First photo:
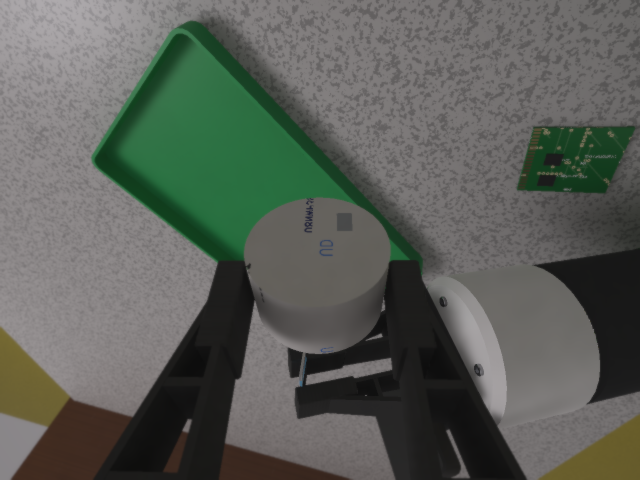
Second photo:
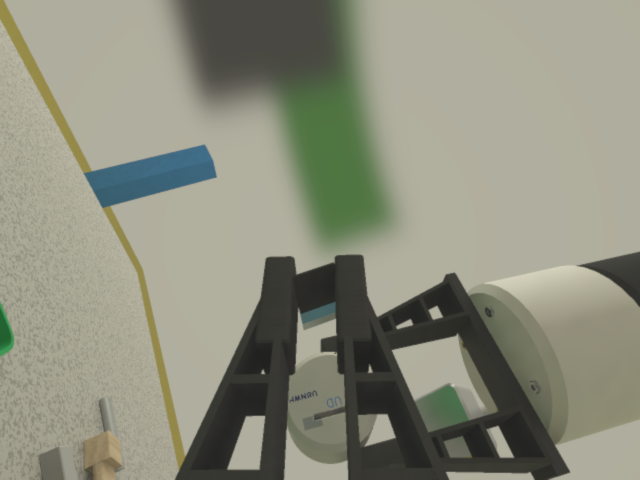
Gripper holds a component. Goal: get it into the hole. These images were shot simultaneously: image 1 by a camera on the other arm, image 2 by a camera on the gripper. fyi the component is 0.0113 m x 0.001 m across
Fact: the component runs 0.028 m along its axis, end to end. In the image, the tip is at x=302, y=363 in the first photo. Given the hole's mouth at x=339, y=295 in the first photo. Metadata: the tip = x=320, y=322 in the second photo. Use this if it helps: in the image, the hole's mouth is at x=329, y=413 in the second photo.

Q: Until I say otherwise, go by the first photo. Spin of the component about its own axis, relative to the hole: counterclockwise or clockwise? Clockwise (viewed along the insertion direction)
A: Counterclockwise

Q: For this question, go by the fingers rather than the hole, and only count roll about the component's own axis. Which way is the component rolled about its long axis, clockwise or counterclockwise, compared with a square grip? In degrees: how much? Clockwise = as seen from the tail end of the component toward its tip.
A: 20 degrees counterclockwise
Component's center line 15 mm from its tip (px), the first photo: x=303, y=377
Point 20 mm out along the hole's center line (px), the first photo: x=338, y=327
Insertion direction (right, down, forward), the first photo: [-0.03, -0.68, -0.73]
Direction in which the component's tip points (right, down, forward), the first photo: [0.00, -0.65, -0.76]
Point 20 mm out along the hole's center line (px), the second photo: x=329, y=397
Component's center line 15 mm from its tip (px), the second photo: x=317, y=297
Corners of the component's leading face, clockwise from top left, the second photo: x=302, y=327, x=336, y=315, x=337, y=318, x=303, y=330
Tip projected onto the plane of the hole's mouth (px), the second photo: x=322, y=375
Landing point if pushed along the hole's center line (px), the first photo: x=292, y=297
